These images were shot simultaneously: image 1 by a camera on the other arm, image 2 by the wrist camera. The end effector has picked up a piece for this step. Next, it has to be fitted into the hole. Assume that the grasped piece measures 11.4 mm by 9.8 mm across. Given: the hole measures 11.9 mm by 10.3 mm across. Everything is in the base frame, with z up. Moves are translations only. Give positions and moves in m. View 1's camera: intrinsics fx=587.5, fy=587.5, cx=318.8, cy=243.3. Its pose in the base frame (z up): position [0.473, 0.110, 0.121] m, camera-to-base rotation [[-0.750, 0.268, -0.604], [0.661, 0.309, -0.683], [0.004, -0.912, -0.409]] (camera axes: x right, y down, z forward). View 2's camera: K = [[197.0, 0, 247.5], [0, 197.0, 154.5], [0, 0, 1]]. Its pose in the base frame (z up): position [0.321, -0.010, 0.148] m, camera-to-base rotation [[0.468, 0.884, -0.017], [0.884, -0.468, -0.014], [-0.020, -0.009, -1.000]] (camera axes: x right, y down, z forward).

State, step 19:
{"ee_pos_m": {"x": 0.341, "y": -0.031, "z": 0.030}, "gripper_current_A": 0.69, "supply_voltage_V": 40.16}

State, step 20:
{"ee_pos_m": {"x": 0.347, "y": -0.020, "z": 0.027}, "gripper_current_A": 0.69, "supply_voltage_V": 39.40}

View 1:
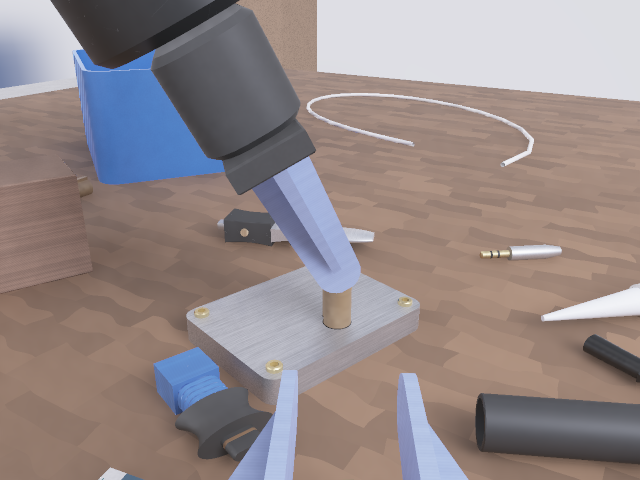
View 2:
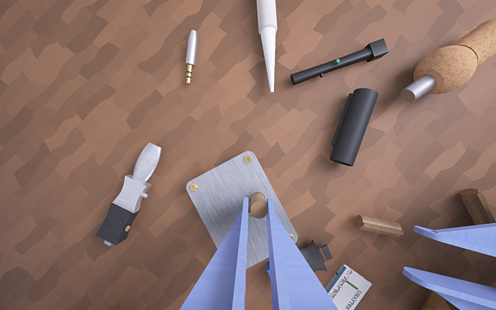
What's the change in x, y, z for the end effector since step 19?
{"x": 0.006, "y": 0.011, "z": -0.003}
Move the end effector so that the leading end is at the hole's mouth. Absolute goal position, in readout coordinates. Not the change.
{"x": 0.347, "y": -0.020, "z": 0.027}
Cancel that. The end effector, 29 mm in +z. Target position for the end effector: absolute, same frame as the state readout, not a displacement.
{"x": 0.347, "y": -0.020, "z": 0.056}
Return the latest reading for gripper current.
0.69 A
